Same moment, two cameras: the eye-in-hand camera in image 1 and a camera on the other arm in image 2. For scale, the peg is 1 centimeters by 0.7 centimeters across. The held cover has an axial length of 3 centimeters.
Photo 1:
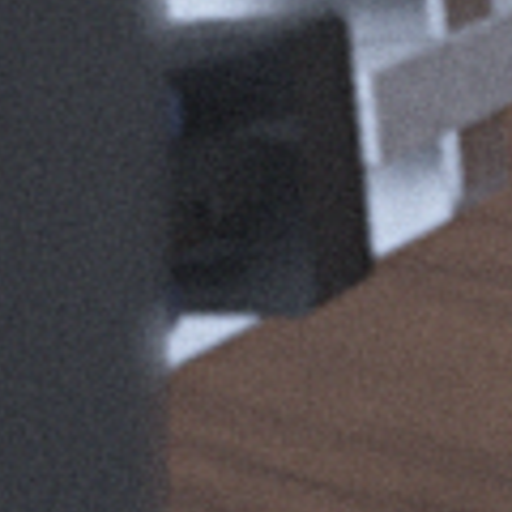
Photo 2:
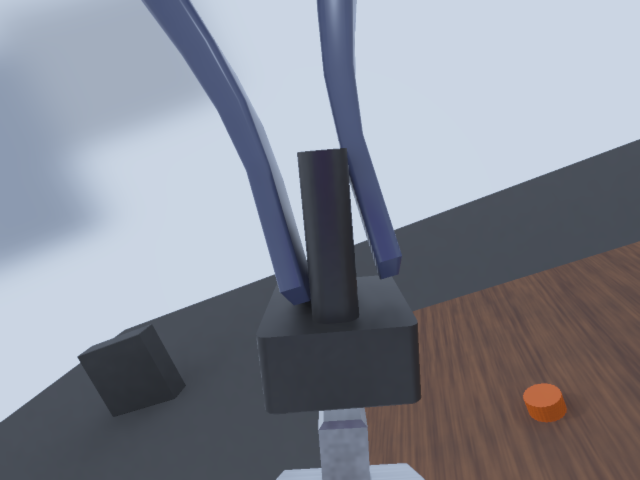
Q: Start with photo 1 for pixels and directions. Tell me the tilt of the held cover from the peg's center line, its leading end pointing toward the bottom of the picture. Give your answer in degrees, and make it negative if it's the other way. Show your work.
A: Leading end at (223, 151)
10 mm back along its center line: (152, 180)
If it were straight, that would be at (149, 183)
The difference has a component of 1.5 px toward the top of the picture
At about 15.23 px/mm, that's 1.5 / 15.23 = 0.1 mm
Its rear end leans asin(0.1 / 10) = 1° that way, so its leading end points toward the bottom of the picture
Answer: 1

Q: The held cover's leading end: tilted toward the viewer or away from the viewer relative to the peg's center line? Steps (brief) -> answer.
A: If it were straight, the held cover would be seen about 32° from end-on
It's seen about 30° from end-on
Its rear end leans 32 - 30 = 2° toward the viewer, so its leading end points away from the viewer
Answer: Away

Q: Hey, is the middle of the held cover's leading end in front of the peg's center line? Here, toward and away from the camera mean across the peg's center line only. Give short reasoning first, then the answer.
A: Photo 1: leading end at (223, 151), peg at (308, 125)
Photo 2: leading end at (340, 366), peg at (341, 402)
Let g be the gap along the axis, d the offset away from photo 1's camera, and s the offset downward in photo 1
s ≈ -0.7 mm
In photo 1 it looks 6.1 mm out along the axis: 0.5 g + 0.86 d = 6.1
In photo 2 it looks 4.9 mm out along the axis: 0.83 g - 0.52 d + 0.19 s = 4.9
Solving: g = 7.7 mm, d = 2.6 mm
Answer: No

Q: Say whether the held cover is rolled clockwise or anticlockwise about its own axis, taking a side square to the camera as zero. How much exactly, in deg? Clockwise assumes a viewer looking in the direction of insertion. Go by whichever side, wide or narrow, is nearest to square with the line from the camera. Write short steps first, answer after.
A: Across its leading end, its midline runs from (208, 17) to (239, 282)
Square to the camera, that would run from (171, 25) to (276, 275)
So it's rolled about 19° clockwise
Answer: Clockwise, 19 degrees

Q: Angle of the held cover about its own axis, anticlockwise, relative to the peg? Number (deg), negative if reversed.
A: 0
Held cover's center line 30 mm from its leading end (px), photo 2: (322, 152)
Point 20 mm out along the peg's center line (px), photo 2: (333, 277)
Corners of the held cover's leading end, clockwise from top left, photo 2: (282, 339), (393, 330), (423, 404), (263, 416)
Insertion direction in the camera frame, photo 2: [0.06, 0.98, 0.20]
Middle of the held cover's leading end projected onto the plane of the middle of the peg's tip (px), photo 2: (343, 413)
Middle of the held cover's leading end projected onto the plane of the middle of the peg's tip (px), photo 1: (275, 128)

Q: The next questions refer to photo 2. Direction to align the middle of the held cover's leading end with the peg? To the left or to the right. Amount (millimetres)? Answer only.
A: Left, 0.2 mm

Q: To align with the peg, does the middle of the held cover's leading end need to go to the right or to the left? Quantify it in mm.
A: Left, 0.2 mm

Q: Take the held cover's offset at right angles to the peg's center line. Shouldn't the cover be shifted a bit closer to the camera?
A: No

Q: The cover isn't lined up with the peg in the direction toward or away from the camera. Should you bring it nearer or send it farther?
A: Farther
